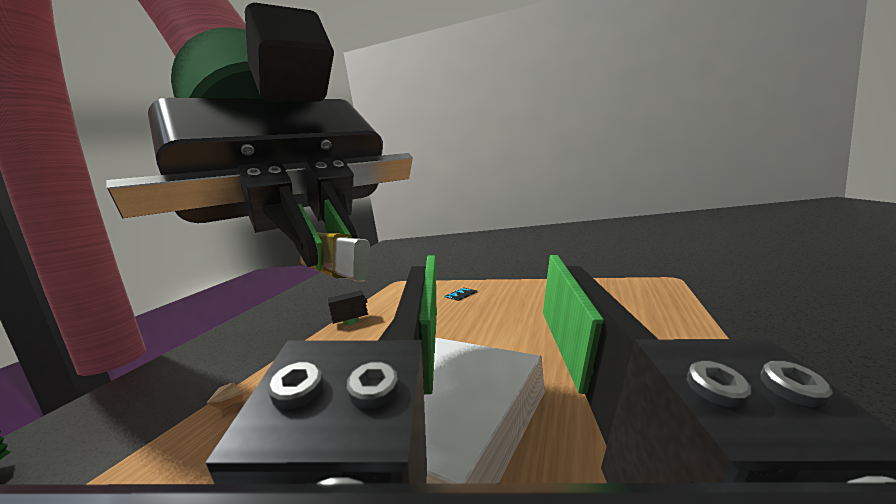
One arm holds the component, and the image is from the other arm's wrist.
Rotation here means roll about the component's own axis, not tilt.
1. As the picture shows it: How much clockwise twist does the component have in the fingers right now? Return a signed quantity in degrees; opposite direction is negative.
14.4
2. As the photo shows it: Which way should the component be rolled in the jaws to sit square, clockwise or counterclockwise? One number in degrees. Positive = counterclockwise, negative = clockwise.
14.4
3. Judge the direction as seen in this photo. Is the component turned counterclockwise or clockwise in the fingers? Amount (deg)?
14.4 deg clockwise
